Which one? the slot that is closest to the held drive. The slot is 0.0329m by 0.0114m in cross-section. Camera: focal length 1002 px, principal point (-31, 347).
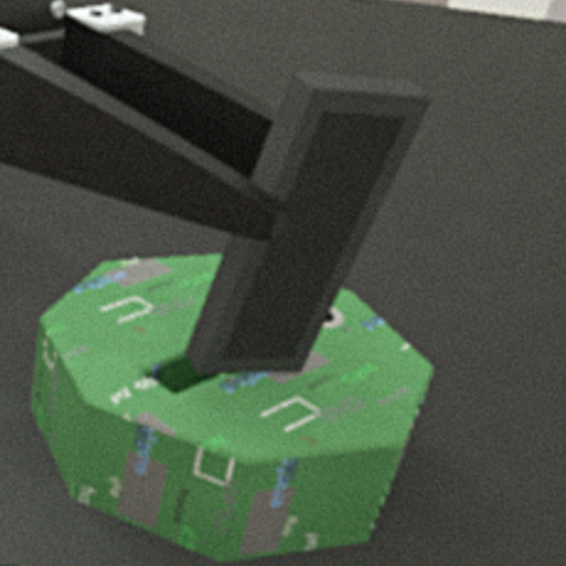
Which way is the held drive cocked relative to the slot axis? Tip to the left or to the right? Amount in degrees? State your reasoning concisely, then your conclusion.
Tip at (242, 363)
50 mm back along its center line: (315, 195)
If it were straight, that would be at (284, 186)
The difference has a component of 31.8 px to the right
At about 4.46 px/mm, that's 31.8 / 4.46 = 7.1 mm
Its tail end leans asin(7.1 / 50) = 8° that way, so its tip points to the left
Answer: 8 degrees left
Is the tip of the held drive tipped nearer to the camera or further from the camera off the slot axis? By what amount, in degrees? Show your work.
If it were straight, the held drive would be seen about 59° from end-on
It's seen about 58° from end-on
Its tail end leans 59 - 58 = 1° nearer to the camera, so its tip points further from the camera
Answer: 1 degree further
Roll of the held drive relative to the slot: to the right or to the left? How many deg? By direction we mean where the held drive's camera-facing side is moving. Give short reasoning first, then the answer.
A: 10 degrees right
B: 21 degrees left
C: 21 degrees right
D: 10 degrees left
Across its tip, its midline runs from (190, 363) to (292, 362)
Matched to the slot, that would run from (203, 377) to (279, 349)
So it's rolled about 21° to the left
Answer: B
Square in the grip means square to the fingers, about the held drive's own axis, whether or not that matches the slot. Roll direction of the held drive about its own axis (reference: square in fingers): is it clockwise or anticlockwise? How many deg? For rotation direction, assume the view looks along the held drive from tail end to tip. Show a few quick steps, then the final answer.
Across its tip, its midline runs from (190, 363) to (292, 362)
Square in the fingers, that would run from (203, 377) to (279, 349)
So it's rolled about 21° clockwise
Answer: 21 degrees clockwise
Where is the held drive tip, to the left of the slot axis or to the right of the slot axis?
right
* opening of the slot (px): (203, 362)
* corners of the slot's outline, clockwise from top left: (143, 370), (228, 335), (260, 355), (174, 392)
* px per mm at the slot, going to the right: 3.9
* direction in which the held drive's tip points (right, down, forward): [-0.18, 0.79, 0.59]
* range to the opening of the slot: 27.2 cm
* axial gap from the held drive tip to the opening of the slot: 2.2 mm
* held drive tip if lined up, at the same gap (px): (204, 356)
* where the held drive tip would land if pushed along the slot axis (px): (240, 369)
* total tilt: 8 degrees
